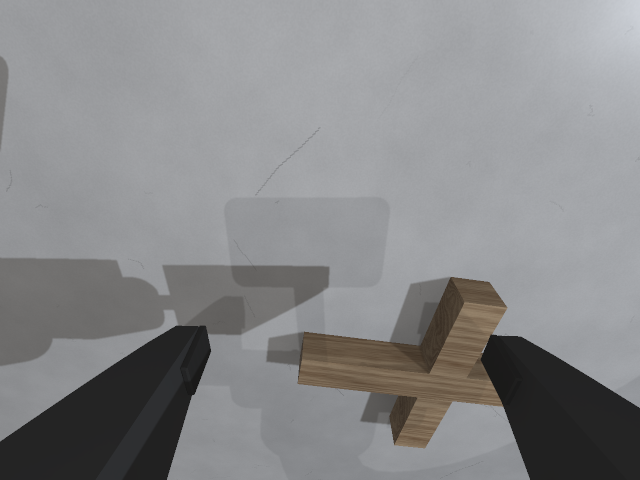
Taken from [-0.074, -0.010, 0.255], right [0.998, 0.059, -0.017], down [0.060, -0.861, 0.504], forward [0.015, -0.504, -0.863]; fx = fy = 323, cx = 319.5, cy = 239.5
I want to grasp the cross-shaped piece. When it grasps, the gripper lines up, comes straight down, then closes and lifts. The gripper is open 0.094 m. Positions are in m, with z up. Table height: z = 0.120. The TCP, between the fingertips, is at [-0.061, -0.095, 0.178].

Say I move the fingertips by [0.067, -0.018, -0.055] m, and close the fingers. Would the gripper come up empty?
No
